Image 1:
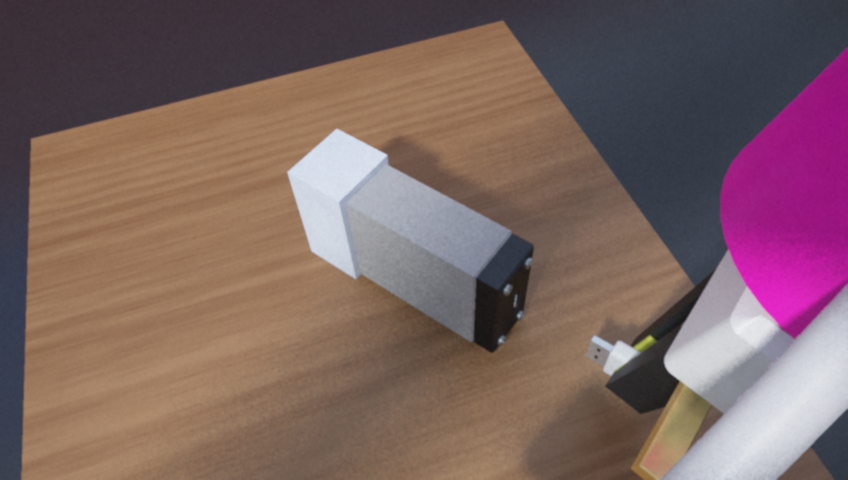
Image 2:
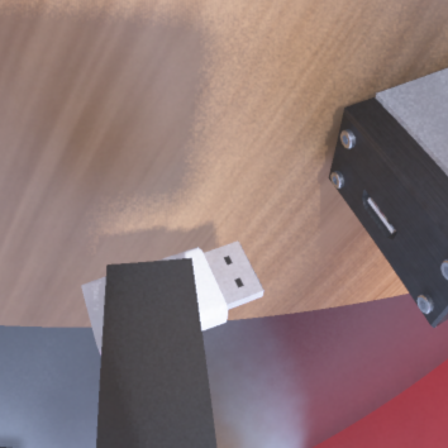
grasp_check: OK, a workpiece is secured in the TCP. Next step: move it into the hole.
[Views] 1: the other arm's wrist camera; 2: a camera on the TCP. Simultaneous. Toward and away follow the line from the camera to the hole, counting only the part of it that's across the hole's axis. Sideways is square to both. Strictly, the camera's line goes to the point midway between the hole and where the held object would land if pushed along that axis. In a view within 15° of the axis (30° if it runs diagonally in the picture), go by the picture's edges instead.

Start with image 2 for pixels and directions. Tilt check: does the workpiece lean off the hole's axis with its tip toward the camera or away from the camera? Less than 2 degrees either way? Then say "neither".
neither
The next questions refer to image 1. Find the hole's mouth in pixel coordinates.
(517, 301)
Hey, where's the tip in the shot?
(590, 344)
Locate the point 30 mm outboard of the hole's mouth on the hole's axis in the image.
(579, 336)
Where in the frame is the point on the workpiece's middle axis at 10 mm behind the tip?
(612, 356)
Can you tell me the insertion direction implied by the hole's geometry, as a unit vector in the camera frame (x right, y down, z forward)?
[-0.80, -0.46, 0.38]
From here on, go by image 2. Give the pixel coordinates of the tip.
(250, 269)
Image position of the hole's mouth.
(377, 216)
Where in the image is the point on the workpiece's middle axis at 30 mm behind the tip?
(121, 313)
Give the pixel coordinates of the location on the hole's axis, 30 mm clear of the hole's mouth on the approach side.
(272, 262)
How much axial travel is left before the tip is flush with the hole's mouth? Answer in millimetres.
35 mm
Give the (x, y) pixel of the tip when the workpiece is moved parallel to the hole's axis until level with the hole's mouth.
(378, 215)
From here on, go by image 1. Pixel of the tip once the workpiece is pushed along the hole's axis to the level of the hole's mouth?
(516, 301)
